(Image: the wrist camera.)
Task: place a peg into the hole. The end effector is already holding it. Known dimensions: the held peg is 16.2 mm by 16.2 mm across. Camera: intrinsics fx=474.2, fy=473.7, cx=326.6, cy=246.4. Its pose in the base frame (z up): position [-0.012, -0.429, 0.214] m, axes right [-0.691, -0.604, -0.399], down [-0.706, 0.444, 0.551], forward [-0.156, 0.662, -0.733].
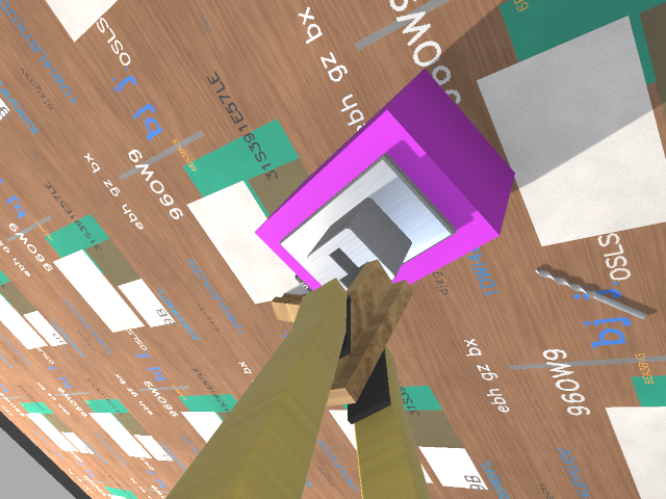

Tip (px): (383, 279)
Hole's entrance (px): (349, 267)
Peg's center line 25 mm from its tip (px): (355, 323)
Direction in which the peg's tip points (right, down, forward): [0.44, -0.51, 0.74]
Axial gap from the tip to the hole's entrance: 7.0 mm
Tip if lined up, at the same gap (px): (342, 278)
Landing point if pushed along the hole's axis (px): (389, 267)
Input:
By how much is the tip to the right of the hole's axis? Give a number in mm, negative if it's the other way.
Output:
13.0
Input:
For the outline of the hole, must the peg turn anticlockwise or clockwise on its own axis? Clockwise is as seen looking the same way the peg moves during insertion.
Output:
Anticlockwise
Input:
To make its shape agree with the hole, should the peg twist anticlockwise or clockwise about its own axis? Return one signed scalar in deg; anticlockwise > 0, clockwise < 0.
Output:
11
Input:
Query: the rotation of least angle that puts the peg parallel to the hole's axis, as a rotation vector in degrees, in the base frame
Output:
[0, -3, 0]
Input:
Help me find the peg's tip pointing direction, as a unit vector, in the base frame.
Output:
[-0.06, 0.00, -1.00]
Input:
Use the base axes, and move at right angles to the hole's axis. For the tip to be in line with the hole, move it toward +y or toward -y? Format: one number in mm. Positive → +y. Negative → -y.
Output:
13.9
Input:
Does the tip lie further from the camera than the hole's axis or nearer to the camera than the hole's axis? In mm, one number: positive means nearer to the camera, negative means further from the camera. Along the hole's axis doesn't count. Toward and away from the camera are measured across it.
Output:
9.9
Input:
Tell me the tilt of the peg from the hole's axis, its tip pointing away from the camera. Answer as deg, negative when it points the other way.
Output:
1
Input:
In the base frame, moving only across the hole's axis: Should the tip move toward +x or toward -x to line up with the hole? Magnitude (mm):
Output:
+x, 8.5 mm
